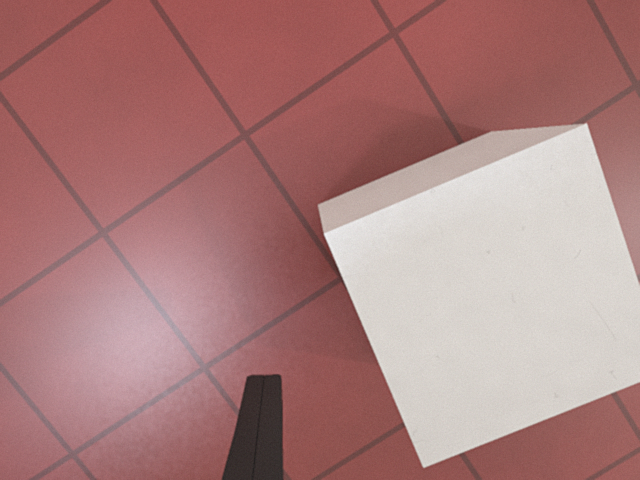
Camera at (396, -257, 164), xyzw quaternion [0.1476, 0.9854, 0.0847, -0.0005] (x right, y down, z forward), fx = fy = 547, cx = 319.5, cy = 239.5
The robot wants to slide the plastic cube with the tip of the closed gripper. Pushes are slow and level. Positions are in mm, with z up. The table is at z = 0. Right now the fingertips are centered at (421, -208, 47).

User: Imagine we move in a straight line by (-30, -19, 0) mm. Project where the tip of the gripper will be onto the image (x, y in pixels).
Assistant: (371, 269)

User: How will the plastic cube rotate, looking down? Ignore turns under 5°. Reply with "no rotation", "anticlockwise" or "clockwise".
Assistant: clockwise

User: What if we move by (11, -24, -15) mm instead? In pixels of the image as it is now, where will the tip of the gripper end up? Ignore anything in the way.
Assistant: (199, 285)

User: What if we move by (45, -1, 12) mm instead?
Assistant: (51, 467)
